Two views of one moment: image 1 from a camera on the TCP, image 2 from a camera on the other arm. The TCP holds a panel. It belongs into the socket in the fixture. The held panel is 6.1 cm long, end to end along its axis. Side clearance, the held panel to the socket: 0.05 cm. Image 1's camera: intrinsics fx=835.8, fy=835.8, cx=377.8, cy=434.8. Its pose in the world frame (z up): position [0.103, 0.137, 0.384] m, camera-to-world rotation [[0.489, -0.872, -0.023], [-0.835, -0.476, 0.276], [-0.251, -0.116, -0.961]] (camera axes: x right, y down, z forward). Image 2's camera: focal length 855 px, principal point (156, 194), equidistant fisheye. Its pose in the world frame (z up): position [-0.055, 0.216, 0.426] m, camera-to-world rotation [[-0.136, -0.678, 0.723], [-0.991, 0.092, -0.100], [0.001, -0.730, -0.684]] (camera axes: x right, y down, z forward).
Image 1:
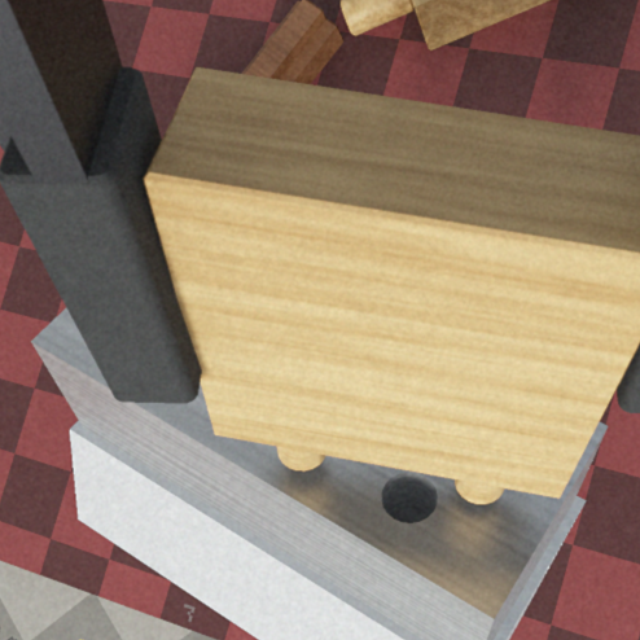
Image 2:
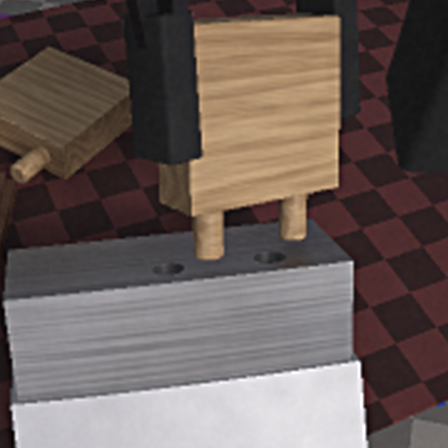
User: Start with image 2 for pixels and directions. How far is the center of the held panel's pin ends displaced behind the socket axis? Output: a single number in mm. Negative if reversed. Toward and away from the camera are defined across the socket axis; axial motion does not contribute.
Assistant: 3.4
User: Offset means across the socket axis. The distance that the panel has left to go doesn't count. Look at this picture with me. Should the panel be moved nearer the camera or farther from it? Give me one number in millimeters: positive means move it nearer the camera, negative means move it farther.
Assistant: +3.4 mm
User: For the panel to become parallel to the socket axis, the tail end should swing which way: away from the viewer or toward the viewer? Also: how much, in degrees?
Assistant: toward, 1.2°
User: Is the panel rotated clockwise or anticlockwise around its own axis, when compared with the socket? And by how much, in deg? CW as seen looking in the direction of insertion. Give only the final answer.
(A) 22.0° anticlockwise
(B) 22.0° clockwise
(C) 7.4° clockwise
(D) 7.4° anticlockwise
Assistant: A
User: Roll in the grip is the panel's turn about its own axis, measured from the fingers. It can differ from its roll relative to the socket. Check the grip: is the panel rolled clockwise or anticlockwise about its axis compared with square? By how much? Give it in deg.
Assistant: clockwise, 8.7°
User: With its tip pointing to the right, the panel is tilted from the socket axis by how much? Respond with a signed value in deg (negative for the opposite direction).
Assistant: -1.8
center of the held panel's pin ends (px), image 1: (390, 466)
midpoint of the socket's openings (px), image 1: (335, 455)
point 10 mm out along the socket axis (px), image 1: (332, 422)
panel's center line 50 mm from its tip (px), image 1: (412, 238)
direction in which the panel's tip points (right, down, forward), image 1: [-0.03, 0.50, 0.87]
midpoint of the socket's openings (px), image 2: (219, 263)
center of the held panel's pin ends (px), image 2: (251, 246)
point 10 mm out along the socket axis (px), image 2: (217, 227)
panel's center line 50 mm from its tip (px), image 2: (250, 59)
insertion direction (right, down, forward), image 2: [0.07, 0.96, 0.28]
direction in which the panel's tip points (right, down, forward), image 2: [0.03, 0.96, 0.26]
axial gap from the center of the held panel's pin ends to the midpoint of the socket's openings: 3.1 mm
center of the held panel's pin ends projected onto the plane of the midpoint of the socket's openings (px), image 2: (252, 257)
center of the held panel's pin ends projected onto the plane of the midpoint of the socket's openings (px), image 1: (390, 475)
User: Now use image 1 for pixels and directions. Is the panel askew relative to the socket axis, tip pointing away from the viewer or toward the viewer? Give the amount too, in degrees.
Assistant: away, 0.5°
